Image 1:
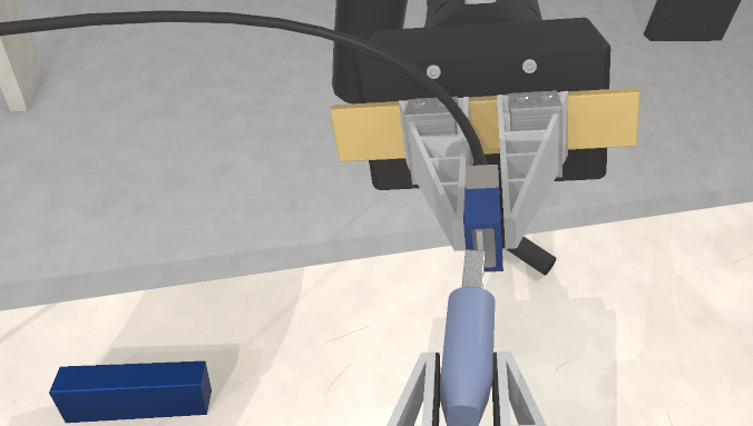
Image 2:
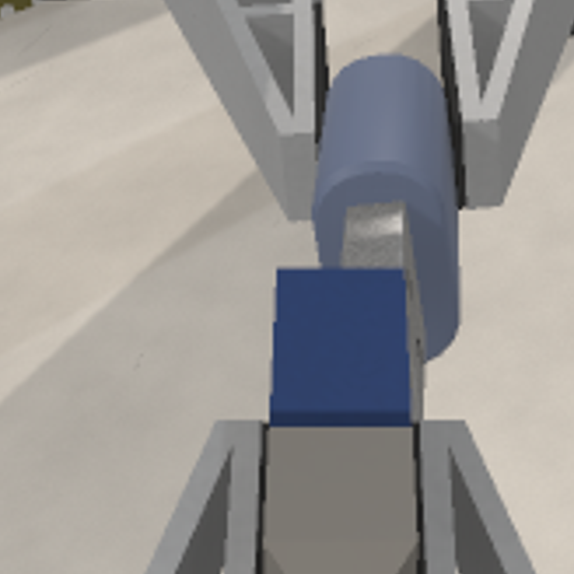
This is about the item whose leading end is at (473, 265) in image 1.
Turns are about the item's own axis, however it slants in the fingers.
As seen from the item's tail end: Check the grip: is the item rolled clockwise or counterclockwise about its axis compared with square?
Clockwise
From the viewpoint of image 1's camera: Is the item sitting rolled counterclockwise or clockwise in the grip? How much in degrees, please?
Clockwise, 4°
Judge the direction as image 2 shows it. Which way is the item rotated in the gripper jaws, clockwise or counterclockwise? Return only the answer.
Counterclockwise
